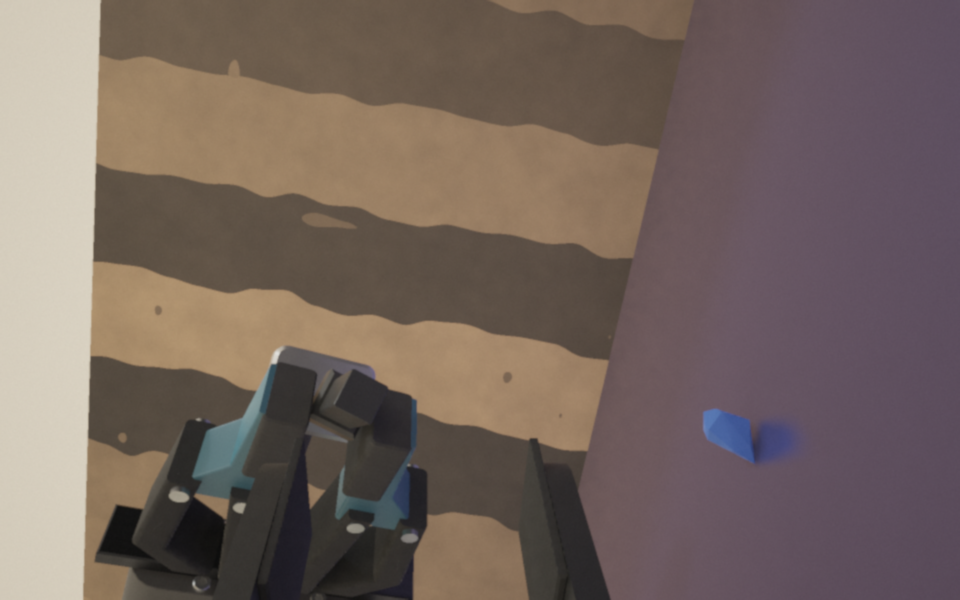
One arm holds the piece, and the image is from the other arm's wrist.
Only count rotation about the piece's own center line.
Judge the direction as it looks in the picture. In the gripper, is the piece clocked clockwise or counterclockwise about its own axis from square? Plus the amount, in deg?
Clockwise, 13°
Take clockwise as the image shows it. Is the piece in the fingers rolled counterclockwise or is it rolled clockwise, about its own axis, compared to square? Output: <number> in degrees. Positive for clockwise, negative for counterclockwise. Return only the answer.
13
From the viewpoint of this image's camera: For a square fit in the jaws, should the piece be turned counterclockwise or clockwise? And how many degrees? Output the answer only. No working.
Counterclockwise, 13°
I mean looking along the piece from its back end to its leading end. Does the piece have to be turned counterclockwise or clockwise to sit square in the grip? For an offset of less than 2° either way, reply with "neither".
Clockwise
